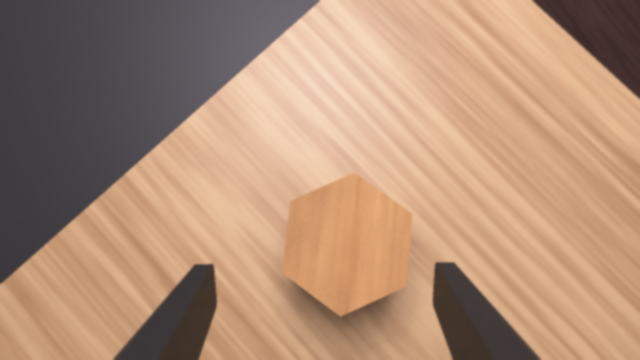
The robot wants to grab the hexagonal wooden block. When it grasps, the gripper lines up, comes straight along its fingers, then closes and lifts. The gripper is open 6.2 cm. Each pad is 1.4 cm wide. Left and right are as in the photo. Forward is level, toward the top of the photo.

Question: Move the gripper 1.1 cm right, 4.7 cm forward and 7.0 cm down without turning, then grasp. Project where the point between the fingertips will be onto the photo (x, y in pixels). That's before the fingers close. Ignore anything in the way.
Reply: (348, 163)

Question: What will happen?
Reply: It slips out as the fingers close.

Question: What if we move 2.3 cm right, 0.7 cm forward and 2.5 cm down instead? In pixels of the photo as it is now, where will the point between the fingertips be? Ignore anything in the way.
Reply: (390, 255)

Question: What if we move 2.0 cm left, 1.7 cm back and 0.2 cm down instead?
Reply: (253, 343)

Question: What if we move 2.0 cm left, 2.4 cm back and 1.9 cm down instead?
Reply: (260, 354)
